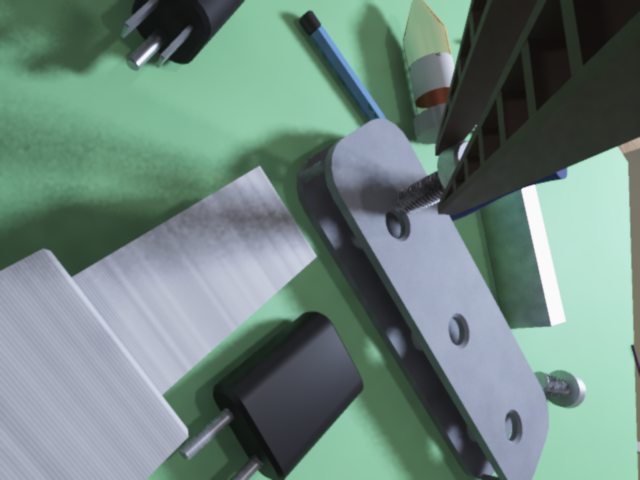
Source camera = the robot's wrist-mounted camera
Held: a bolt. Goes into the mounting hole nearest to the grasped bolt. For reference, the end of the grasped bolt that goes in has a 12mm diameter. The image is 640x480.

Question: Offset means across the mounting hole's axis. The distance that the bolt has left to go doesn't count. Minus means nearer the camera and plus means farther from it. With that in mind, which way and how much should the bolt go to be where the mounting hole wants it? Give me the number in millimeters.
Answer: -6 mm
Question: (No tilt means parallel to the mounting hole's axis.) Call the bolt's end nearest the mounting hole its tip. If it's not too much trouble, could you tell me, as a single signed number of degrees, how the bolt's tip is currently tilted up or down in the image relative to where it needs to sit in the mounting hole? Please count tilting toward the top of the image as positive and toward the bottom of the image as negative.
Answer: -5°
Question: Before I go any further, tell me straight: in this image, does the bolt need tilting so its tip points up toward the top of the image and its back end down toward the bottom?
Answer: Yes
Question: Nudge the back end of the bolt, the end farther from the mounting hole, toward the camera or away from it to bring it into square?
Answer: Away from it
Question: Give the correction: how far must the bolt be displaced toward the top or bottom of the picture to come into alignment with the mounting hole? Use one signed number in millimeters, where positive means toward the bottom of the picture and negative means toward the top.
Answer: +8 mm
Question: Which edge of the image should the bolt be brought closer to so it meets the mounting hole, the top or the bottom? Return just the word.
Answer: bottom
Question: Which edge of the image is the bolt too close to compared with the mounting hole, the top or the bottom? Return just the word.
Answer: top
